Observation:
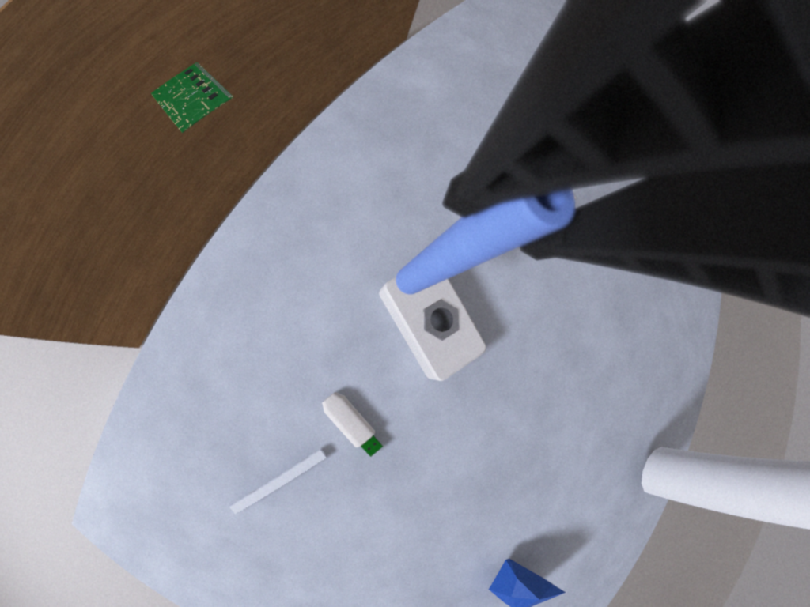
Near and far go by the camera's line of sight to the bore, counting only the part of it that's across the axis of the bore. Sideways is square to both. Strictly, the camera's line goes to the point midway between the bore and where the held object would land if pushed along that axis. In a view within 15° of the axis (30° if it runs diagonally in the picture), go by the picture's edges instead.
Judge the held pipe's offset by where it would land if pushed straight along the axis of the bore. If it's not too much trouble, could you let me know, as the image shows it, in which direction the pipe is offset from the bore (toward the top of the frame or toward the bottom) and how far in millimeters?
Toward the top of the frame, 30 mm
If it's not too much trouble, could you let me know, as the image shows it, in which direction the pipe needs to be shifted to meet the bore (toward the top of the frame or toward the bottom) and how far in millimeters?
Toward the bottom of the frame, 30 mm
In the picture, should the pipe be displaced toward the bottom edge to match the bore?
Yes
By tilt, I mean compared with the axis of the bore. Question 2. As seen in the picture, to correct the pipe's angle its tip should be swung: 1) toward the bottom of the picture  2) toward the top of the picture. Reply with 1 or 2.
1
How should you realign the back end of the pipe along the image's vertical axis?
Tilt it up
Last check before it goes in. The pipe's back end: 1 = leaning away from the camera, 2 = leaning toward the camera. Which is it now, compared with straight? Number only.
2
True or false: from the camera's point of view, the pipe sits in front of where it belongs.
True
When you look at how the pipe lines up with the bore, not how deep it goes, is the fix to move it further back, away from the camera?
Yes
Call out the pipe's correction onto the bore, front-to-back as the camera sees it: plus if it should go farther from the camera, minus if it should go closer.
+22 mm
